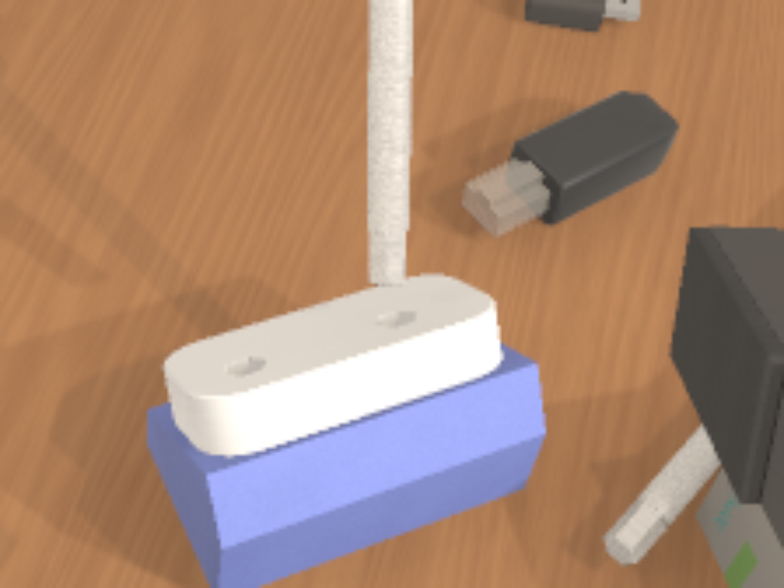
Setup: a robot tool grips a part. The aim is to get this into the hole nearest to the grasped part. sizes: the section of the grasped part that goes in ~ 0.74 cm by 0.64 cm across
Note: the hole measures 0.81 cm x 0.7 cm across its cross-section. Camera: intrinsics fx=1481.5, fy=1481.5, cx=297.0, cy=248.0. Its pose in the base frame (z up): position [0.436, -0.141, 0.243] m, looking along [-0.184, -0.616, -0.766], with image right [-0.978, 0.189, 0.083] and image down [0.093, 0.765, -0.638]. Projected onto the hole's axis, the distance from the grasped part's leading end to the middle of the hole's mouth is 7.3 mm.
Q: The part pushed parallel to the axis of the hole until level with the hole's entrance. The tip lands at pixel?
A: (392, 318)
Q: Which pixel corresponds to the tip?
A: (386, 280)
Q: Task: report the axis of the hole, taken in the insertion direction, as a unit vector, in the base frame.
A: [-0.13, 0.56, -0.82]
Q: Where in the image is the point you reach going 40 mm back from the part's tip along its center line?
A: (390, 61)
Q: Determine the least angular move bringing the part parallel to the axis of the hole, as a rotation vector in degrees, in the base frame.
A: [5, 7, 4]
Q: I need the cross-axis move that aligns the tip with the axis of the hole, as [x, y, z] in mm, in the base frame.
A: [-0.5, 0.4, 0.4]
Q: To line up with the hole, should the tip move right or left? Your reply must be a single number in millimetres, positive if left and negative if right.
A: -0.6
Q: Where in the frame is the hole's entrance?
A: (396, 318)
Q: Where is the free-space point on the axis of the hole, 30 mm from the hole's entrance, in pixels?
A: (371, 159)
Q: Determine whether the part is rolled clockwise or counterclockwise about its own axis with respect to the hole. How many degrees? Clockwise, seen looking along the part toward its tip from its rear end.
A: Can't tell exactly from this view: probably between 17 degrees clockwise and 23 degrees counterclockwise. I'd look again from closer, or from another side.
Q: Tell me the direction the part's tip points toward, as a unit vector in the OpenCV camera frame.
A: [0.01, 0.93, 0.36]
